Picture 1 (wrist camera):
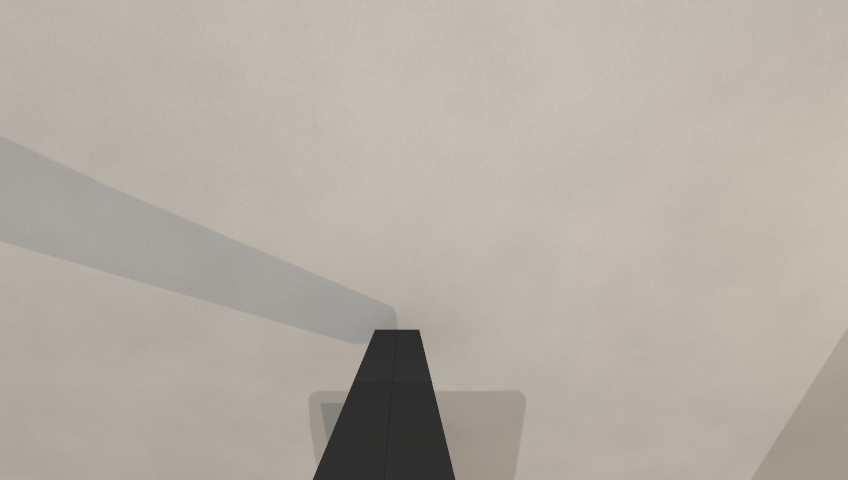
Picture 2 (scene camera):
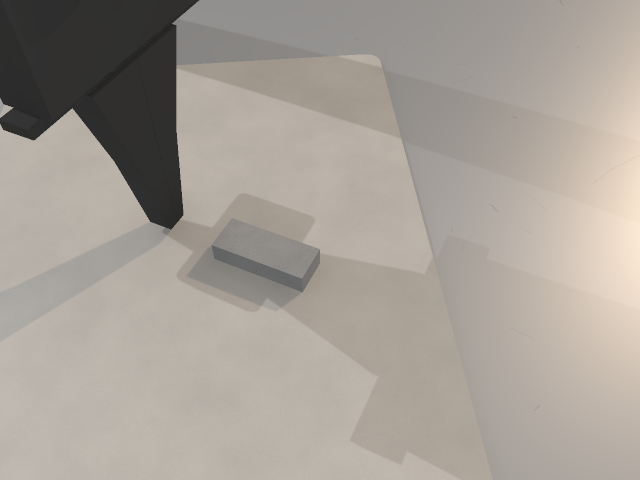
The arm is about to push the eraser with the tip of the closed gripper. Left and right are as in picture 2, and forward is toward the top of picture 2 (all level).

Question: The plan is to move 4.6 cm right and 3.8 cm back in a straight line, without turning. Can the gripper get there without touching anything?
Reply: No
